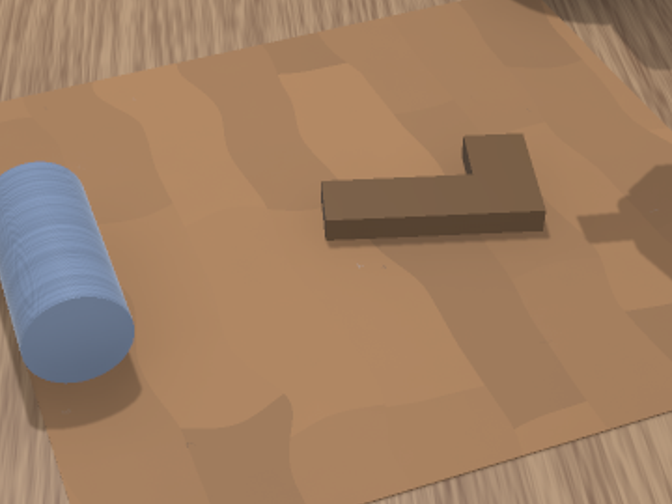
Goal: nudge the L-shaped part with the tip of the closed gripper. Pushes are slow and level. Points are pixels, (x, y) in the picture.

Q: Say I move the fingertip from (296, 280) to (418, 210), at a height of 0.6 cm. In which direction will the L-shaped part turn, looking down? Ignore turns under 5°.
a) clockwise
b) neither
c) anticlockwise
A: a
